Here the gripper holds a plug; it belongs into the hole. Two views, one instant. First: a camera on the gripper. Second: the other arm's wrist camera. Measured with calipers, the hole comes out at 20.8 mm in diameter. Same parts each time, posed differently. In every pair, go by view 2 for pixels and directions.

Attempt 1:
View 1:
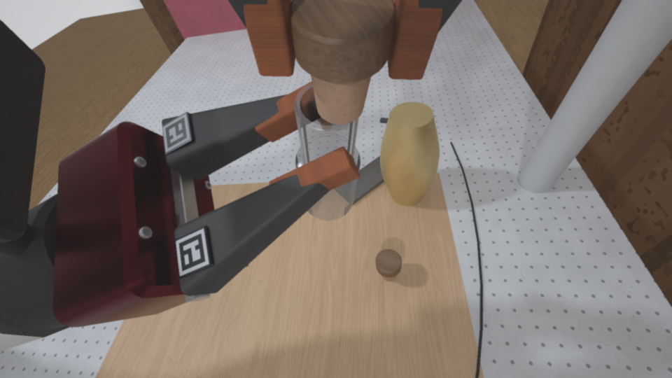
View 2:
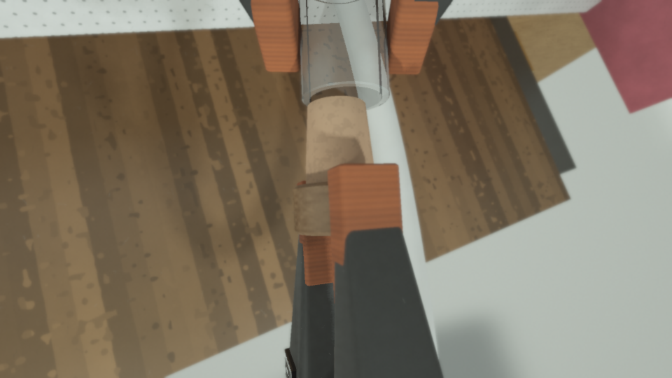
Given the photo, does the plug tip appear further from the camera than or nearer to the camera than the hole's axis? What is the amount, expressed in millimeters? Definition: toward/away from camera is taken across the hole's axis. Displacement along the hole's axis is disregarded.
Further, 4.1 mm
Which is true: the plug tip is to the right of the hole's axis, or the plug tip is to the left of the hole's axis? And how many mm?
Left, 2.8 mm
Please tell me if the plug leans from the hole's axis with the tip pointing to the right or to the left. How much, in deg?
Left, 1°
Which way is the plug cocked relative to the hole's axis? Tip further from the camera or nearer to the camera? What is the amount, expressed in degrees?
Further, 1°
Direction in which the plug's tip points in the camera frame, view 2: [-0.05, -1.00, 0.05]

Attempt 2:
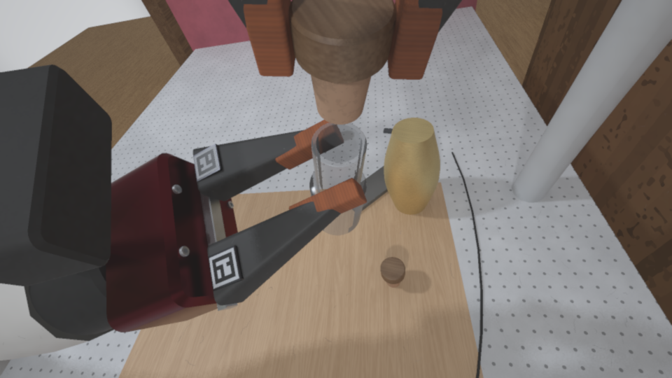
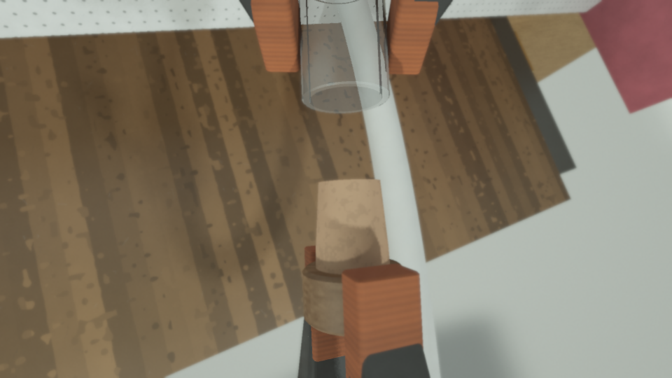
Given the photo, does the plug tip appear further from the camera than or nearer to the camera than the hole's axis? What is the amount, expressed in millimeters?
0.0 mm
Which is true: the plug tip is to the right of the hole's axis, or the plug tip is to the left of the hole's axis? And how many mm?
0.0 mm
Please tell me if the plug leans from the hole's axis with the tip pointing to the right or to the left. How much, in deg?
0°
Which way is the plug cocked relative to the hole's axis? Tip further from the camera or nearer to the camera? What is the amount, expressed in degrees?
0°
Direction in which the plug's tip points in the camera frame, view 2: [-0.04, -1.00, 0.04]

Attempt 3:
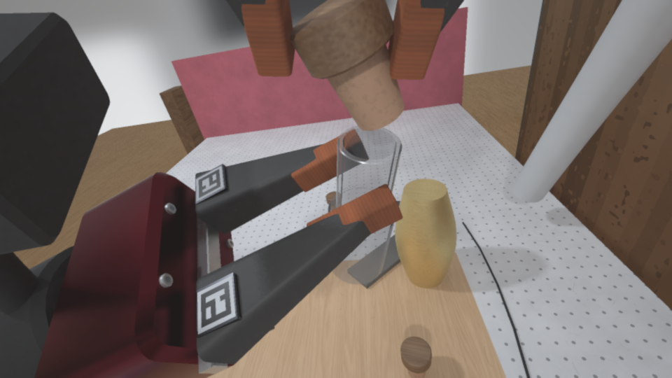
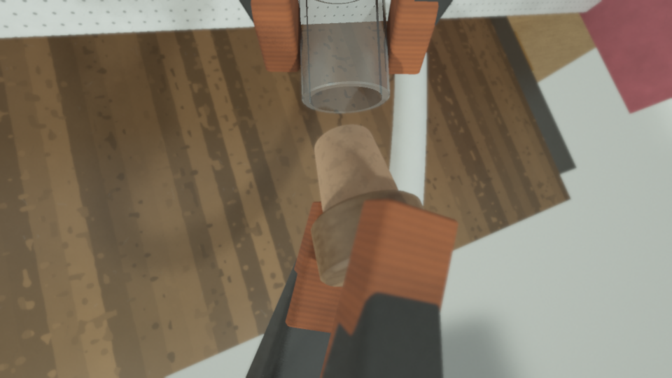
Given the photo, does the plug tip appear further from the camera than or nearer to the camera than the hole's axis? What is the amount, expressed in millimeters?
Further, 2.3 mm
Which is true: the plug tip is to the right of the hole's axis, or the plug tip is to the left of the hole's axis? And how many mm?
Left, 1.2 mm
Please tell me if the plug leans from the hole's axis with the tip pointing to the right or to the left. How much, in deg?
Left, 12°
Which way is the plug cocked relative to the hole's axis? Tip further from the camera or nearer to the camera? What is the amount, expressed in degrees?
Further, 26°
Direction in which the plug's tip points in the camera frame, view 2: [-0.22, -0.85, 0.48]

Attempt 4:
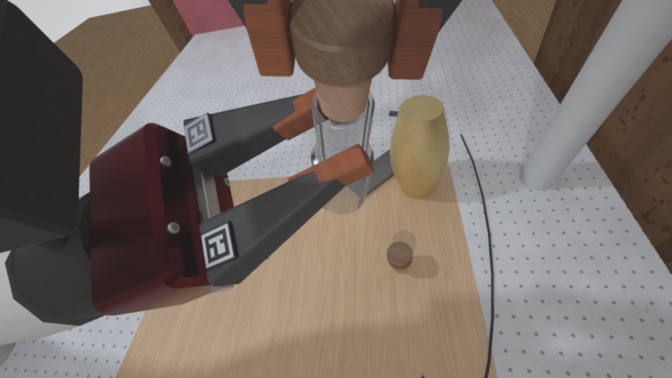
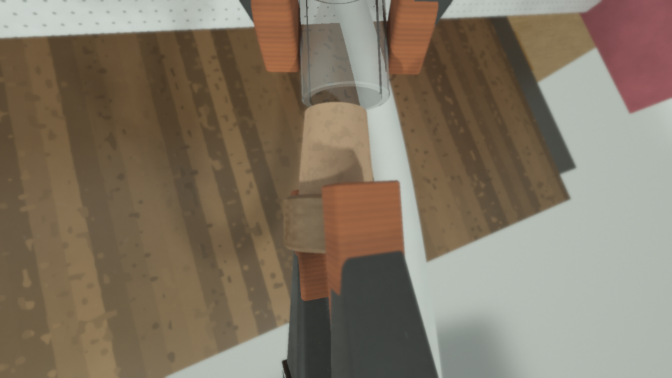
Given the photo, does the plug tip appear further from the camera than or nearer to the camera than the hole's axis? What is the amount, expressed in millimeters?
Nearer, 1.1 mm
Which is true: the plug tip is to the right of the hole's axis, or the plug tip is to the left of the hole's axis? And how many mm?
Left, 3.0 mm
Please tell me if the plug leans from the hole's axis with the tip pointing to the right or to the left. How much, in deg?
Right, 2°
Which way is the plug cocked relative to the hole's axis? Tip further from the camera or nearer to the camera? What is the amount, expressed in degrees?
Further, 2°
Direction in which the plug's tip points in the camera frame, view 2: [0.00, -1.00, 0.08]

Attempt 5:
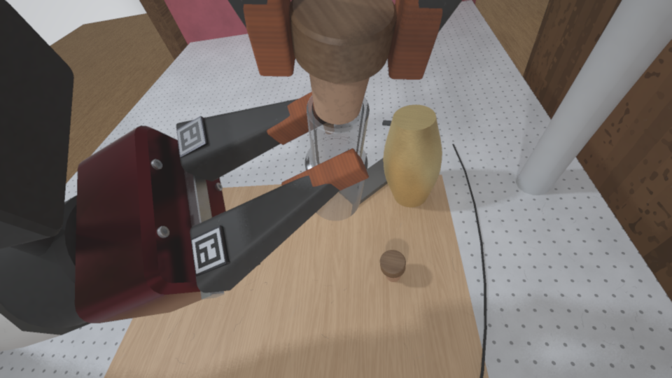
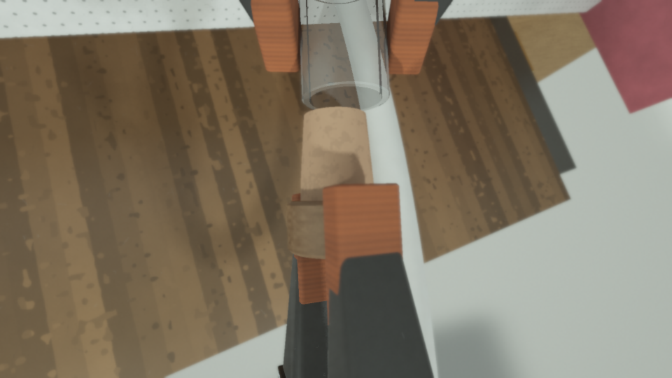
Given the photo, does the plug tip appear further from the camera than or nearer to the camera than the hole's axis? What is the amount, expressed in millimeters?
Nearer, 1.4 mm
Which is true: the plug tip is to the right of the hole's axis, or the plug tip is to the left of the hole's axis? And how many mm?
Left, 3.3 mm
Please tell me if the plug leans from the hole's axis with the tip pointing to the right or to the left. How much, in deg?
0°
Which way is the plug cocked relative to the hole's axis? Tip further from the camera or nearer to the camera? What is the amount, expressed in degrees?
Nearer, 1°
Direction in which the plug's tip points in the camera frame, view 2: [-0.03, -1.00, 0.02]

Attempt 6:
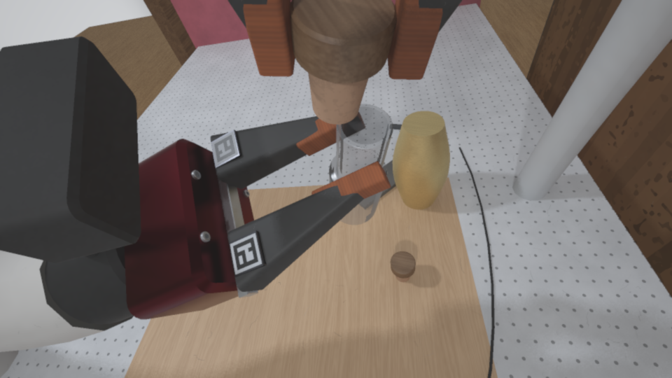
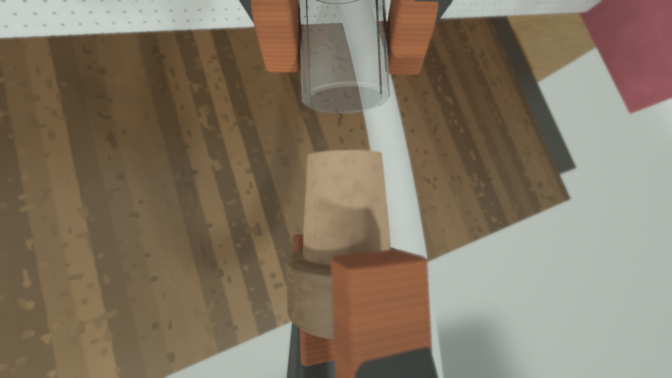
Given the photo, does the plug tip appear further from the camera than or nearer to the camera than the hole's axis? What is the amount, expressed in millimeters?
Nearer, 14.0 mm
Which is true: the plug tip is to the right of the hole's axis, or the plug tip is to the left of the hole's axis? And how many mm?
Left, 0.9 mm
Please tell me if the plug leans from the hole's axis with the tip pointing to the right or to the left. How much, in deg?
Right, 1°
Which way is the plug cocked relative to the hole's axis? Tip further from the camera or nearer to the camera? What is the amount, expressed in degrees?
Nearer, 3°
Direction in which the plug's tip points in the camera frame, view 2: [-0.02, -1.00, -0.01]
